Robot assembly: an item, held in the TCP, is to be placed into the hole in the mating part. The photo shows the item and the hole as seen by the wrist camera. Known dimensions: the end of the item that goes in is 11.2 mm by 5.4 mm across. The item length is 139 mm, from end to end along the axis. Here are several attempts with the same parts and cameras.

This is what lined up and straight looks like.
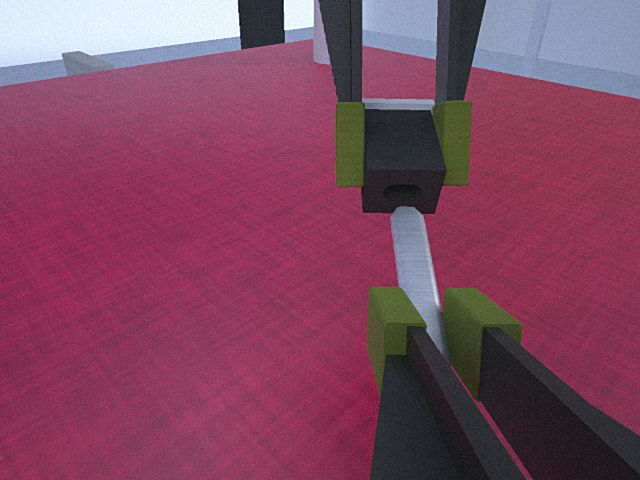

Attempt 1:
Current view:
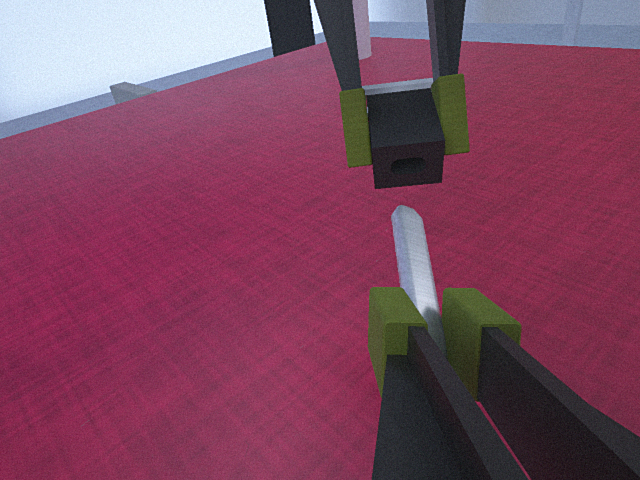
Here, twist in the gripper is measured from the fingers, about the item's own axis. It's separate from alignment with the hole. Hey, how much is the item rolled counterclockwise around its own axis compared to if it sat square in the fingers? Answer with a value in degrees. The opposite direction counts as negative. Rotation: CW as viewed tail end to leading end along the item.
-23
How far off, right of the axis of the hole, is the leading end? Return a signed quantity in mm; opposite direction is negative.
-3.6
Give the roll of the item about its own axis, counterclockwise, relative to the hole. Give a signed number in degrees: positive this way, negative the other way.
-32
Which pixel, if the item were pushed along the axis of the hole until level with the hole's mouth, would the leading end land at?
(397, 159)
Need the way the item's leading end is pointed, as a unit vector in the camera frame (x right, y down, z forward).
[0.00, -0.75, 0.66]

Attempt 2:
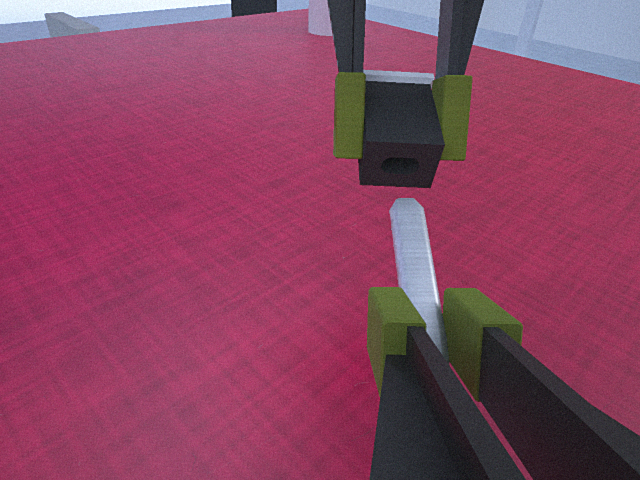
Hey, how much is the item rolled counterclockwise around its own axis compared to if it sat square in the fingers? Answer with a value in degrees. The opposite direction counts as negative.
0
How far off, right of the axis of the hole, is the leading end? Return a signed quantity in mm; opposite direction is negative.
0.0
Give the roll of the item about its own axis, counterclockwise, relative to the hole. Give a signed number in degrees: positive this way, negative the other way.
2
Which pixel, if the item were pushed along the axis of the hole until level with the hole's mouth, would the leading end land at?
(400, 165)
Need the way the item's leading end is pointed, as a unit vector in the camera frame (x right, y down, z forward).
[-0.01, -0.81, 0.58]

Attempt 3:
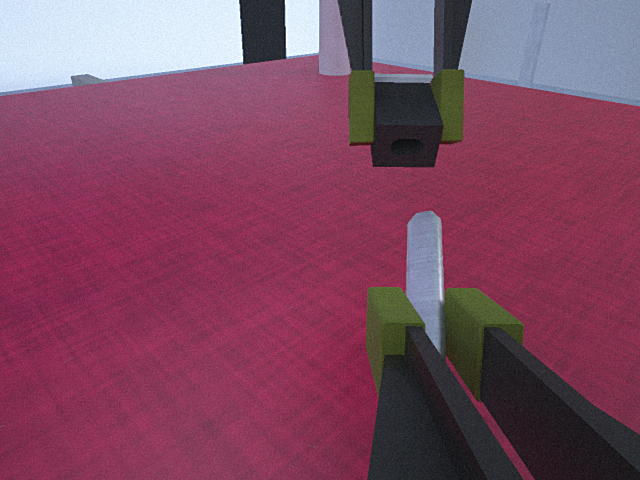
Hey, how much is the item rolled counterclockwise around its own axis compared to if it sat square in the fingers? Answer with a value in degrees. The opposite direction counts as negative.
24
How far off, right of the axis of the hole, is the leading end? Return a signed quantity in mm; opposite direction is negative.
0.9
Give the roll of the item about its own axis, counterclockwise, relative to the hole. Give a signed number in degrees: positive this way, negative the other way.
24
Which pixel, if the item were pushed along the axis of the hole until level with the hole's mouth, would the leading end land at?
(407, 140)
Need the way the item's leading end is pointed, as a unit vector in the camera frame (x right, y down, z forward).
[0.15, -0.71, 0.69]
